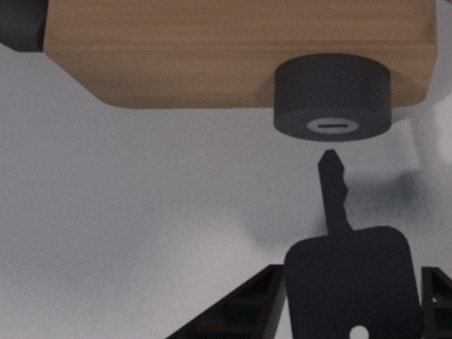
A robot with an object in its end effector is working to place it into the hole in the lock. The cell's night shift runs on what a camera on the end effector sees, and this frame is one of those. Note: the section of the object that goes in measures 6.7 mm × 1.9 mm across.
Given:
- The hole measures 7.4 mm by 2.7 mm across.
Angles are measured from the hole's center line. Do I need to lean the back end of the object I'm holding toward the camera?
No.
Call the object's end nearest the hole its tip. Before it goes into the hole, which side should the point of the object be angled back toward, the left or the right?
It should be angled back toward the right.
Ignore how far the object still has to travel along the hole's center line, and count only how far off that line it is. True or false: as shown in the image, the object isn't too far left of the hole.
False
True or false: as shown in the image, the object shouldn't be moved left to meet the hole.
True
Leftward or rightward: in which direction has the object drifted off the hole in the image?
Leftward
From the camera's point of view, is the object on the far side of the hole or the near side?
The near side
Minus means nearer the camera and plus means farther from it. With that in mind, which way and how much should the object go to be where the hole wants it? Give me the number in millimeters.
+8.3 mm
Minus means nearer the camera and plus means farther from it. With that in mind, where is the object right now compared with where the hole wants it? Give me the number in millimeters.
-8.3 mm
